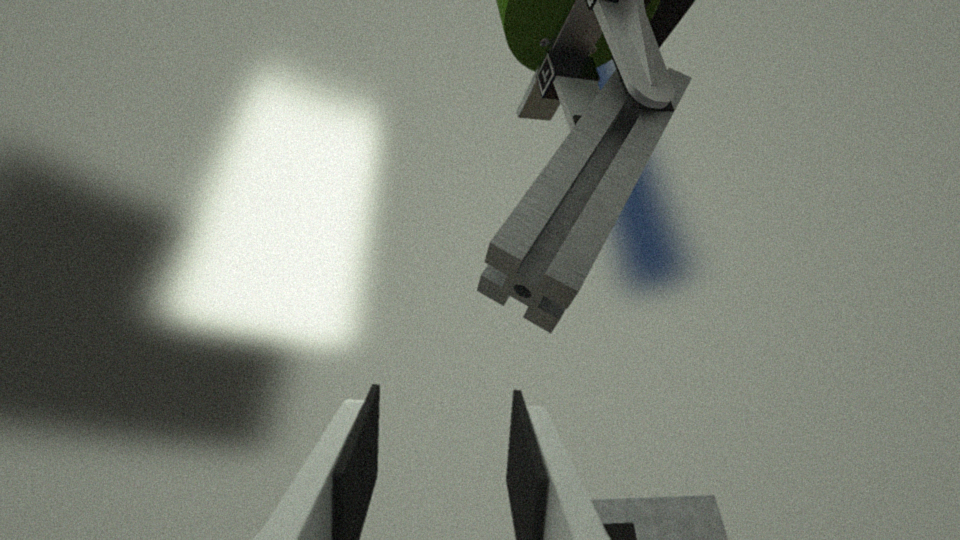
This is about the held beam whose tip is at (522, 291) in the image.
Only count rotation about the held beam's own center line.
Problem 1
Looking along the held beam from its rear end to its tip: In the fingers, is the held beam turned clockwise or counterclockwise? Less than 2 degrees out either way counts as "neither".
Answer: Clockwise
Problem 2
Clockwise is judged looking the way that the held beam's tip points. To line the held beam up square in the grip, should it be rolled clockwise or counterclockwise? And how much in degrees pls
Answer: 10 degrees counterclockwise
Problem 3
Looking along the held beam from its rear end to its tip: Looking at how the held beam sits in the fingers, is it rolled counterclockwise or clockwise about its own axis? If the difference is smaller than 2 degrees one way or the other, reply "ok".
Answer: Clockwise
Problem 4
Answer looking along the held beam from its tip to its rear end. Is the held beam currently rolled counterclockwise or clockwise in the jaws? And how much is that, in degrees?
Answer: 10 degrees counterclockwise
